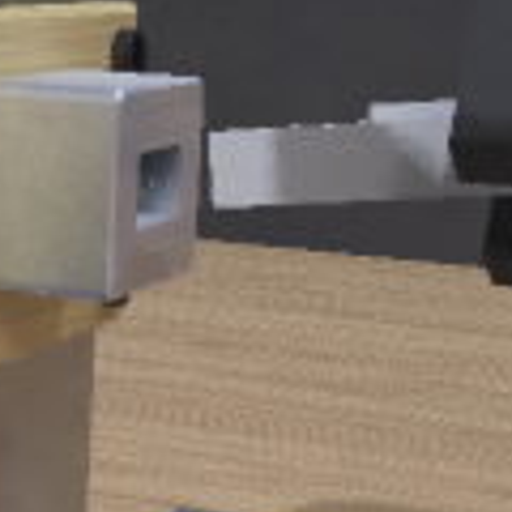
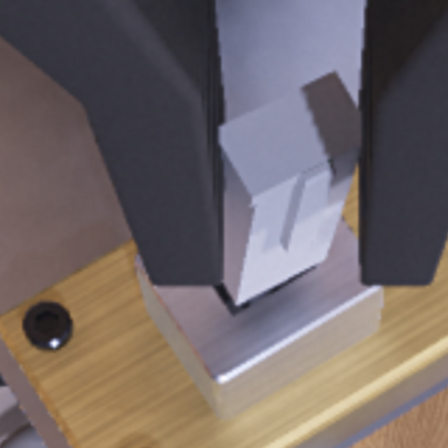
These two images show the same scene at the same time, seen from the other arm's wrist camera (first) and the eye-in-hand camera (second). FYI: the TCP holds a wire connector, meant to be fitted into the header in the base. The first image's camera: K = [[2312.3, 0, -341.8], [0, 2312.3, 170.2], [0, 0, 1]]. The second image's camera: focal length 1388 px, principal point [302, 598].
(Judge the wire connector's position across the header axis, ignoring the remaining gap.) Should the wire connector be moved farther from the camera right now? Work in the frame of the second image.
Yes

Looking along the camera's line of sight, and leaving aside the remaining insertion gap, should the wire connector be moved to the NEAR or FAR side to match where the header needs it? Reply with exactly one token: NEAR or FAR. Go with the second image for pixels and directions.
FAR

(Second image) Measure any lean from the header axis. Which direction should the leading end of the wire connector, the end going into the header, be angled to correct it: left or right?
right

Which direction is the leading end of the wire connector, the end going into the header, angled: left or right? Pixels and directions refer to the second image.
left

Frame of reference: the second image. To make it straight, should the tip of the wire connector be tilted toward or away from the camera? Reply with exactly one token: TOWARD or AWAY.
TOWARD

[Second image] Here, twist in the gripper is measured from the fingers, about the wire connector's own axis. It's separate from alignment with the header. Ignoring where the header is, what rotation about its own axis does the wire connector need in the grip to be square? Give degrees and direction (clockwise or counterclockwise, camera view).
30° clockwise

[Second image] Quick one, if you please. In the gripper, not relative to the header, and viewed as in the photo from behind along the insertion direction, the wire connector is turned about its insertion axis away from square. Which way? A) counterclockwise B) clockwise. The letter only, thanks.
A

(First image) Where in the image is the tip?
[231, 167]

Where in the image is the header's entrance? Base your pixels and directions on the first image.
[159, 185]

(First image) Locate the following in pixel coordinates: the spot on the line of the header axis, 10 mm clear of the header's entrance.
[266, 195]

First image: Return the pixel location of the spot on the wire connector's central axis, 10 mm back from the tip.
[340, 161]

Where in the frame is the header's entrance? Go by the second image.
[259, 267]

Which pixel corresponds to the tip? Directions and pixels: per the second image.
[265, 257]

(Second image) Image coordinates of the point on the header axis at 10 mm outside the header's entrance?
[256, 225]

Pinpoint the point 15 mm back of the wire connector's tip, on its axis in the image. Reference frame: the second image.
[278, 200]

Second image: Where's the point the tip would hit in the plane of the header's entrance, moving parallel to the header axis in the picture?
[267, 284]

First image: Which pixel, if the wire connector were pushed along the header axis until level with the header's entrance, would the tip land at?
[161, 161]
